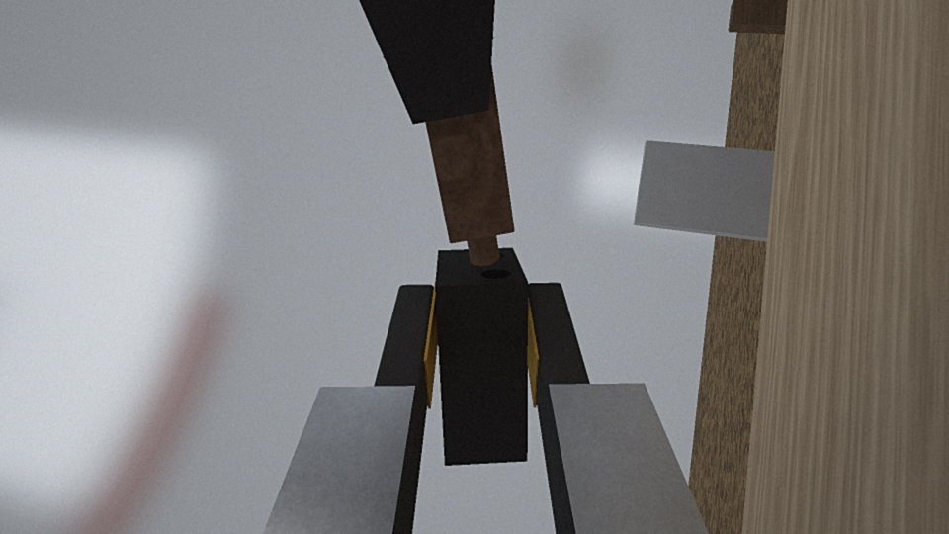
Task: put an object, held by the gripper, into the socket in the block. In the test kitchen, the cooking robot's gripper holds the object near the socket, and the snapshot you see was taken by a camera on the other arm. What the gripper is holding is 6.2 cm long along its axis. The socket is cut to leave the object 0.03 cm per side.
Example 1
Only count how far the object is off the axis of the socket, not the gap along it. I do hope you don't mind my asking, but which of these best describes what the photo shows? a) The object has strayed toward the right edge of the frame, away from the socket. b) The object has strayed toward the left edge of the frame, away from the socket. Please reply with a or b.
b
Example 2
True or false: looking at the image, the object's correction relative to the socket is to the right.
True
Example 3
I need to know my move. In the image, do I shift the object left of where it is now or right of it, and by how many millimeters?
Right of it, 3.0 mm
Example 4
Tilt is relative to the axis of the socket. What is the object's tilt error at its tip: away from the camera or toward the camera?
The tip is off by 8.6° away from the camera.
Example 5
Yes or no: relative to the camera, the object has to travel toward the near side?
No
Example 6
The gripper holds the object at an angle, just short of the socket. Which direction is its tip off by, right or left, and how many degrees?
Right, 7.5 degrees
